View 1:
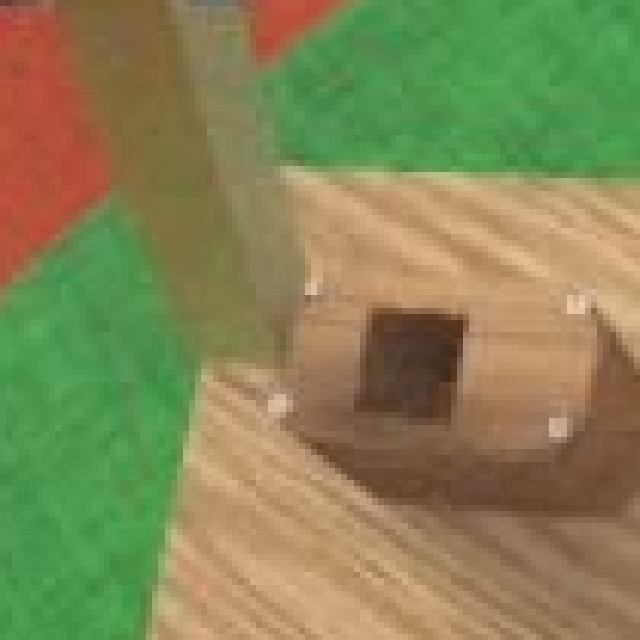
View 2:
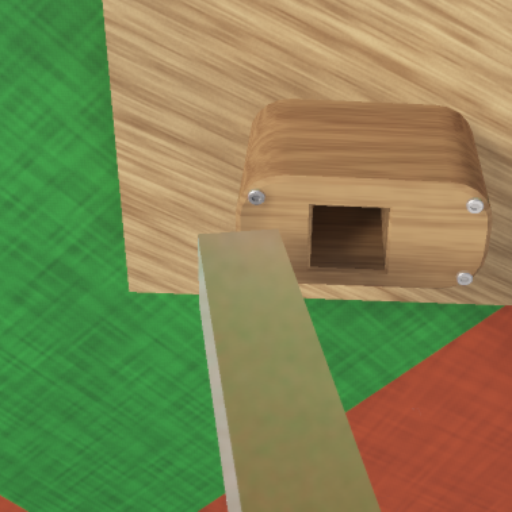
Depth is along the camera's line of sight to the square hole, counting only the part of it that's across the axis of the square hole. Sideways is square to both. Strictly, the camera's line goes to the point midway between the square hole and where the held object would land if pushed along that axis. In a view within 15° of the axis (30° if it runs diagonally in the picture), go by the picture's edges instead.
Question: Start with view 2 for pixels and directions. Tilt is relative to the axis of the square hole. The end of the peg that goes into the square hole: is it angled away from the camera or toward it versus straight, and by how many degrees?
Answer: Away from the camera, 12°
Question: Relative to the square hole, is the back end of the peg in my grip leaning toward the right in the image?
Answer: Yes
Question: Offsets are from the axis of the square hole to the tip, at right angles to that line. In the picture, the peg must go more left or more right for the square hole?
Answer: More right
